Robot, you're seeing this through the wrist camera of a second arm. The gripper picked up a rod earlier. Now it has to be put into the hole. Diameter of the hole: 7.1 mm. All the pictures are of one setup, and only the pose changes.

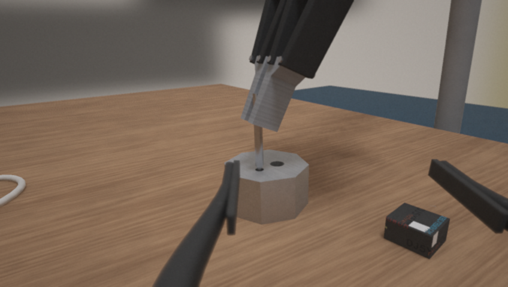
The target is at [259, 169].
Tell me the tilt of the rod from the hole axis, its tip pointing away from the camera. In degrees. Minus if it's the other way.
0
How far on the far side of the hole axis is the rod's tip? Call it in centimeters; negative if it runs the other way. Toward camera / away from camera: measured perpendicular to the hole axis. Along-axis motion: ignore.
0.00
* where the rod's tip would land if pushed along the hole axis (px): [259, 169]

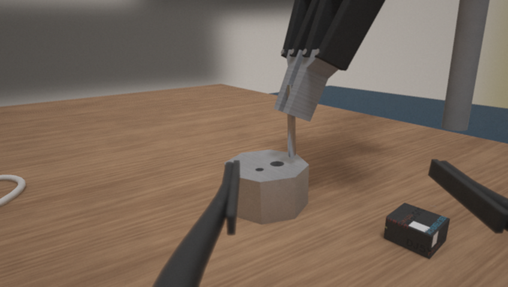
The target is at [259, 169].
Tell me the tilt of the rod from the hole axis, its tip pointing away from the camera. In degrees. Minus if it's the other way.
-3
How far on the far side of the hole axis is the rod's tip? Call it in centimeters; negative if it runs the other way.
1.36
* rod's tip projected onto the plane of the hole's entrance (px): [291, 162]

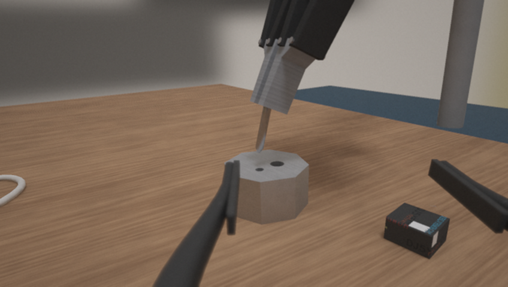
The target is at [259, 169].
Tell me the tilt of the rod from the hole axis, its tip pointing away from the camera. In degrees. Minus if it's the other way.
-3
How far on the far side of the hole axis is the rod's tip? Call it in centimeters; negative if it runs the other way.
0.49
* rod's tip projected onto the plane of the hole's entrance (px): [258, 167]

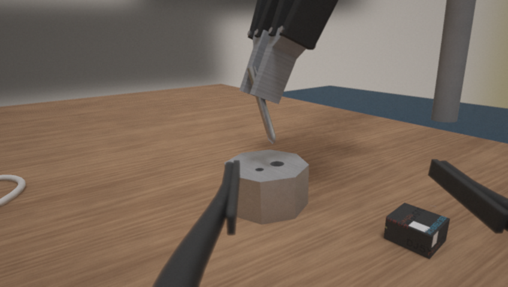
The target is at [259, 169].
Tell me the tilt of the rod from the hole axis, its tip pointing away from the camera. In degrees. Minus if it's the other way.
-16
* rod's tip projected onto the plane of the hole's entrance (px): [274, 169]

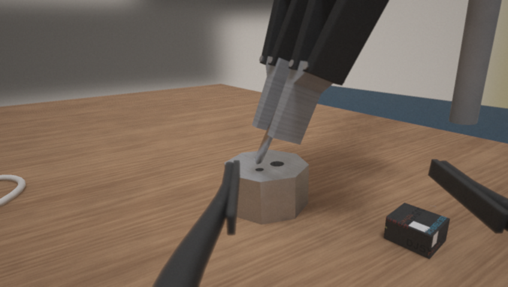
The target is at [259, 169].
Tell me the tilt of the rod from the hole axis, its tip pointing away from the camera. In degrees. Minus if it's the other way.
30
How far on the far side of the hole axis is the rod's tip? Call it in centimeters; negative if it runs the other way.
0.04
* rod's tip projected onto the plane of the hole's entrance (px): [257, 169]

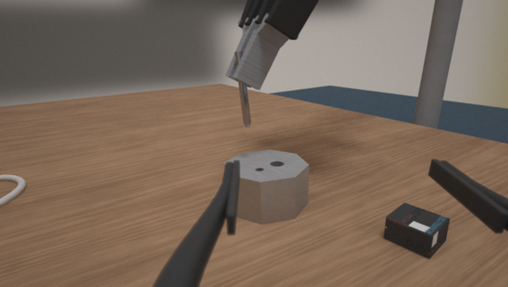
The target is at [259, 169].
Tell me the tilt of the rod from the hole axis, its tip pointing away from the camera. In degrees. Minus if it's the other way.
-5
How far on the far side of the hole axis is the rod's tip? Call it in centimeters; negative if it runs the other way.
2.03
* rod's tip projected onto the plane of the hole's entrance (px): [249, 160]

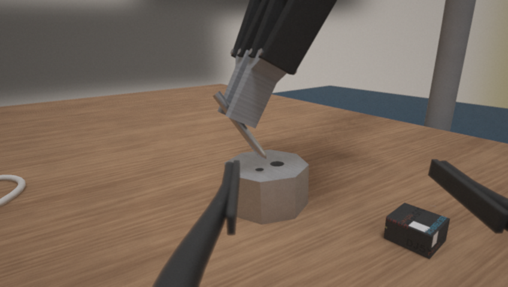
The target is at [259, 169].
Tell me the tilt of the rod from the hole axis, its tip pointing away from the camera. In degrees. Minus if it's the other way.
-4
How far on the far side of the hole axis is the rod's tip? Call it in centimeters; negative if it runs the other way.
-0.88
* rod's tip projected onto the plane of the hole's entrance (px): [265, 173]

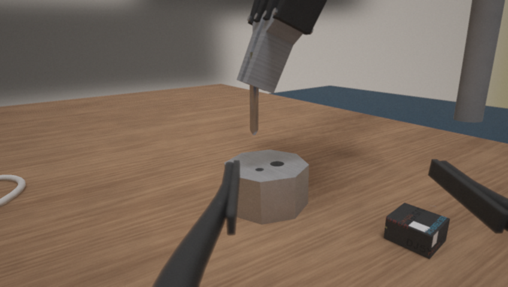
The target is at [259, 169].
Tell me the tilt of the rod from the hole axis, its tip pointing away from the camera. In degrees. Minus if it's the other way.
-1
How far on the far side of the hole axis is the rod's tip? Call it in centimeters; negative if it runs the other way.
0.01
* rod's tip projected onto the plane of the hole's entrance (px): [255, 169]
